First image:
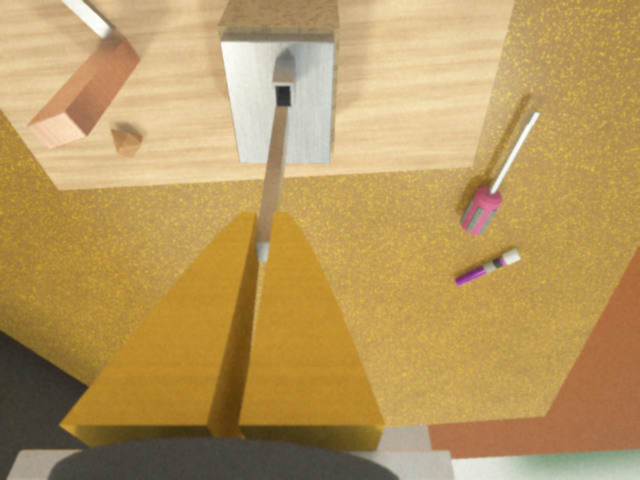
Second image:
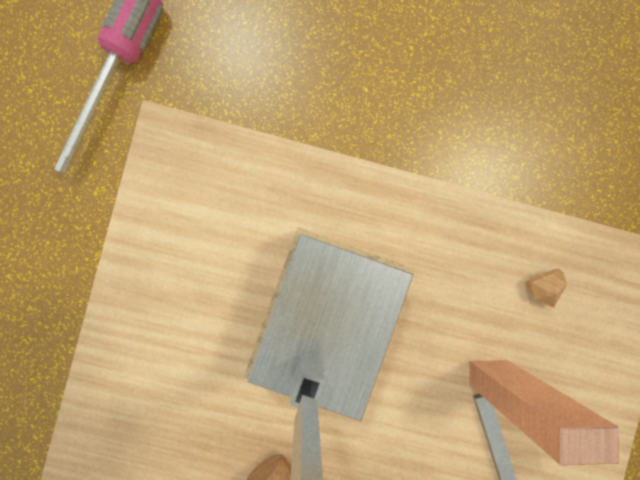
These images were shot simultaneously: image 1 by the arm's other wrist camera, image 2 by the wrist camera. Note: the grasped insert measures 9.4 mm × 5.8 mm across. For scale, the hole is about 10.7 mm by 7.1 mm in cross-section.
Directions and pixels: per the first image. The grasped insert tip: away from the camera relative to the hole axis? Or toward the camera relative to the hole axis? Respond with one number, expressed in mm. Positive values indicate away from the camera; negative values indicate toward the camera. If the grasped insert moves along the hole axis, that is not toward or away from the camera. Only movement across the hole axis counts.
0
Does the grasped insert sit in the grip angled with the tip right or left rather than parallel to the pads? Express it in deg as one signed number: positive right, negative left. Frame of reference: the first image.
0
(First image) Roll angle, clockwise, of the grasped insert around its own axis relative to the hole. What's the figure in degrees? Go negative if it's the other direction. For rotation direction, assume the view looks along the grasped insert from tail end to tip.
-1
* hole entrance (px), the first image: (283, 96)
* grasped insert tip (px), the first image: (282, 115)
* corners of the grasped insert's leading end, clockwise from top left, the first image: (275, 106), (288, 106), (289, 124), (276, 124)
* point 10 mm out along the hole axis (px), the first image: (281, 107)
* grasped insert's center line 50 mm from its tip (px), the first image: (273, 185)
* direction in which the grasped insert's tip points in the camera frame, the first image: [0.00, -0.74, 0.68]
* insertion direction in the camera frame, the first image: [0.00, -0.74, 0.68]
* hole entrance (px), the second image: (307, 392)
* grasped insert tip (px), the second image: (305, 409)
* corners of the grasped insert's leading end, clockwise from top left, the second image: (302, 394), (317, 399), (309, 423), (294, 419)
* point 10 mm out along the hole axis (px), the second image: (307, 402)
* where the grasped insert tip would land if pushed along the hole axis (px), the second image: (305, 391)
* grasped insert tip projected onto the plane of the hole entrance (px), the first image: (284, 97)
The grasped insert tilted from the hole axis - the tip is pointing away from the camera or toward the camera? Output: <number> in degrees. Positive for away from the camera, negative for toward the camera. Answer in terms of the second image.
0
